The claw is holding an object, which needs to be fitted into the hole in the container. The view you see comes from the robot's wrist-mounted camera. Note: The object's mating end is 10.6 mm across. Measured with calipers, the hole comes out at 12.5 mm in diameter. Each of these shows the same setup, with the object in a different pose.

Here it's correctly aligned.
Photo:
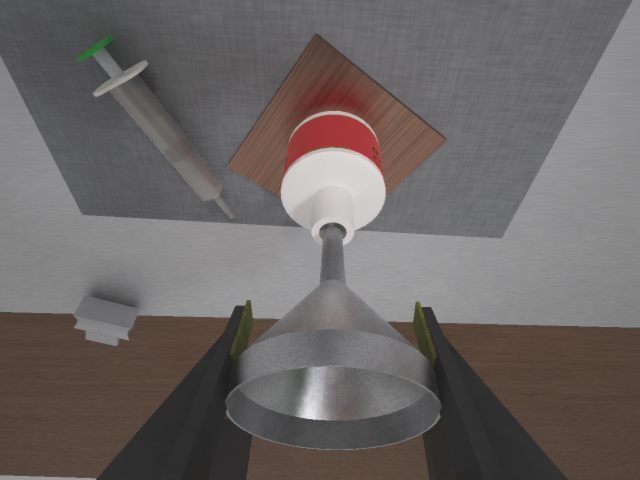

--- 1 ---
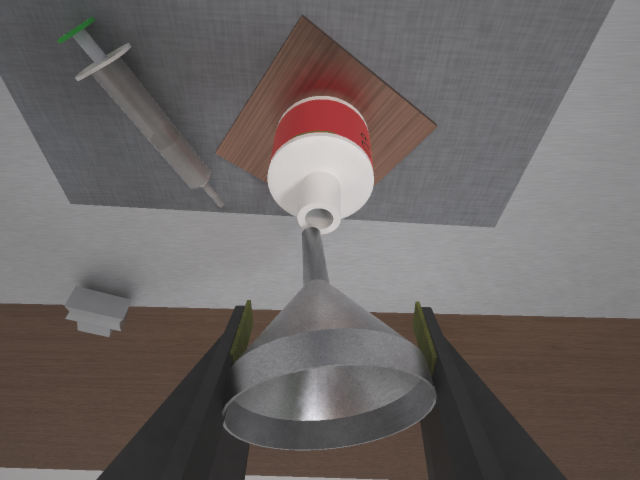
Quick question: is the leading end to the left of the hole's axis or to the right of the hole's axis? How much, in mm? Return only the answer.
left, 3.2 mm
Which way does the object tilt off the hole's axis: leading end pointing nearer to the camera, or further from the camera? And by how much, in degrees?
further, 1°
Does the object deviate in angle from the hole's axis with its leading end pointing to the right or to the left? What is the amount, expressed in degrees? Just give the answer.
left, 7°
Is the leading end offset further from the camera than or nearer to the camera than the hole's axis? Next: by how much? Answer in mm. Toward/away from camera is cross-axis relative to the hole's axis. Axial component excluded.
further, 6.3 mm
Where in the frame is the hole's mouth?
x=319, y=219
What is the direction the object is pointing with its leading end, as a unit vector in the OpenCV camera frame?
[-0.09, -0.71, 0.70]

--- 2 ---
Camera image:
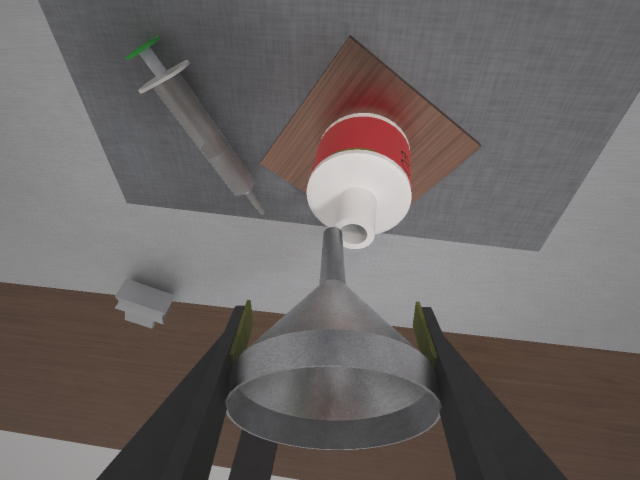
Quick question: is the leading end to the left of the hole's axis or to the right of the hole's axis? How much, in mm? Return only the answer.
left, 9.1 mm
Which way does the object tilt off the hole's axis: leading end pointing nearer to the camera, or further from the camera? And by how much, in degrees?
further, 1°
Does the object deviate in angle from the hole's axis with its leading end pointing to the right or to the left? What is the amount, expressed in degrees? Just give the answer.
left, 7°
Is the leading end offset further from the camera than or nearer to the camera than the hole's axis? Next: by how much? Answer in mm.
nearer, 0.3 mm
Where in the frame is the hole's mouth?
x=353, y=234
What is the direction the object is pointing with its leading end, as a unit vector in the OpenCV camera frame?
[0.03, -0.71, 0.70]

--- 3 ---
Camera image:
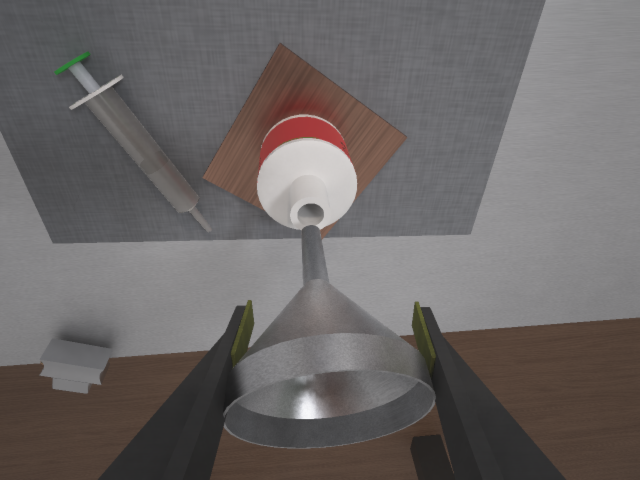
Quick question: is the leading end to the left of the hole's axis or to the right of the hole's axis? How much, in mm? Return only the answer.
left, 0.9 mm
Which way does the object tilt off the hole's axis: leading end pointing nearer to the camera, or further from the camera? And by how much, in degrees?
nearer, 11°
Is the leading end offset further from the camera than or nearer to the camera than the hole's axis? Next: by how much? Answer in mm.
further, 2.2 mm
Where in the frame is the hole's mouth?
x=310, y=215
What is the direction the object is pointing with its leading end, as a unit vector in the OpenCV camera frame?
[-0.09, -0.73, 0.67]

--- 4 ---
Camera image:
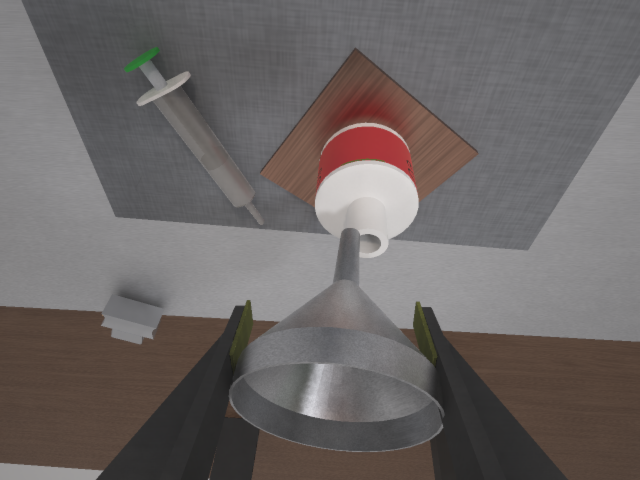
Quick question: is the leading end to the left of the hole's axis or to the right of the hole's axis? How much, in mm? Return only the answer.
left, 7.5 mm
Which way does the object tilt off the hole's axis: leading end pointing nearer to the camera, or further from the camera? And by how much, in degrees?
0°
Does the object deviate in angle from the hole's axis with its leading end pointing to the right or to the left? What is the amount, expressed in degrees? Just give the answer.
right, 3°
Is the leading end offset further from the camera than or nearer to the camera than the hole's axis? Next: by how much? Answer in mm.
nearer, 6.3 mm
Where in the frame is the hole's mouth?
x=367, y=243
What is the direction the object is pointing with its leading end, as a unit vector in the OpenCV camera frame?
[0.12, -0.70, 0.70]

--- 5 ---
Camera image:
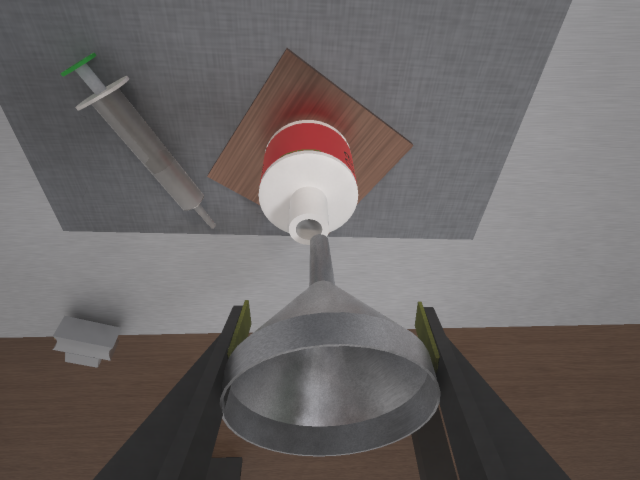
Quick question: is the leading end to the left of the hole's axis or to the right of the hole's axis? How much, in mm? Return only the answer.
right, 4.6 mm
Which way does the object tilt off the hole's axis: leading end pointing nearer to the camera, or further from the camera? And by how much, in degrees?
further, 2°
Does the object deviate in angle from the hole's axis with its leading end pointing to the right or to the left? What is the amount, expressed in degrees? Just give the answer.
left, 1°
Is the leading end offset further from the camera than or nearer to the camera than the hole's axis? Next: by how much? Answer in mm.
further, 0.1 mm
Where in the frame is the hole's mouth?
x=309, y=229
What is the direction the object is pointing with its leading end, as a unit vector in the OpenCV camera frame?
[-0.04, -0.63, 0.77]

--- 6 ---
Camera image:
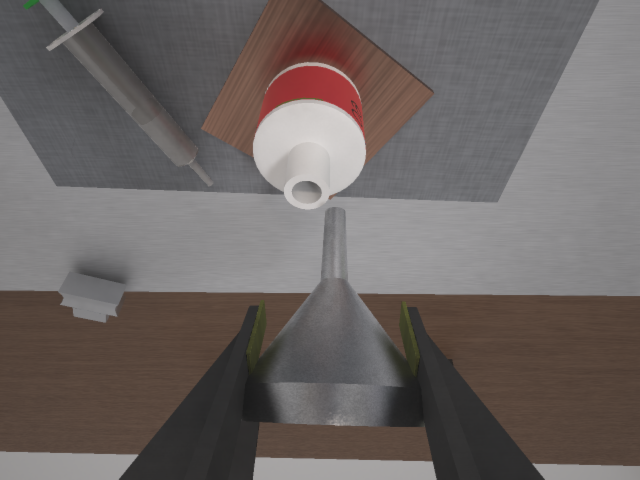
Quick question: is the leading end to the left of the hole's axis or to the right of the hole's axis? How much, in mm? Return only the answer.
right, 12.1 mm
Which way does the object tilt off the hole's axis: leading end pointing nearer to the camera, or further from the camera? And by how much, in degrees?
nearer, 18°
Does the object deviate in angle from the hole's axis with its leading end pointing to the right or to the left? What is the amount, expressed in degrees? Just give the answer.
0°
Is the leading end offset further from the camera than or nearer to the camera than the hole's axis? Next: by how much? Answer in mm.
further, 4.9 mm
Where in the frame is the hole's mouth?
x=306, y=192
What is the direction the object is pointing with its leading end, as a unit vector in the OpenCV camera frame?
[0.03, -0.91, 0.41]

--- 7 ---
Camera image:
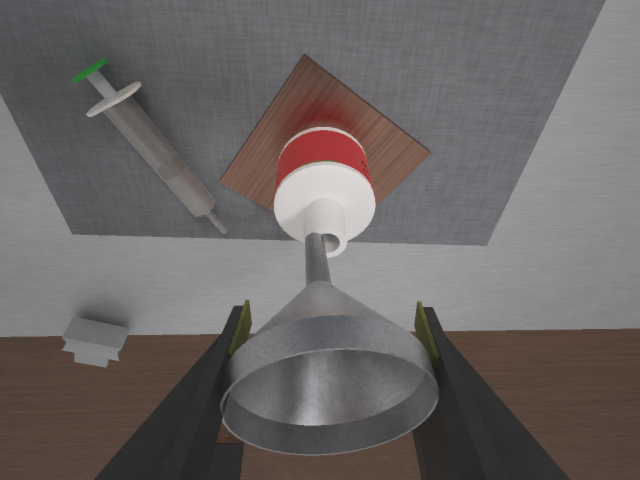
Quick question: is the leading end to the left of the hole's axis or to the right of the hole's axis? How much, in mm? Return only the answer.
left, 5.4 mm
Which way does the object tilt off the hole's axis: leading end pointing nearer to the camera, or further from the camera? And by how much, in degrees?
further, 2°
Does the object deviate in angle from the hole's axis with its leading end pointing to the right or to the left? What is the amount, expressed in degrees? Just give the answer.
left, 3°
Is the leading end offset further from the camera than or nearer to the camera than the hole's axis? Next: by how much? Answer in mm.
nearer, 3.5 mm
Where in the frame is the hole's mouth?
x=326, y=243
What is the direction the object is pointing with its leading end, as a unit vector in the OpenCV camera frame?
[-0.07, -0.65, 0.76]
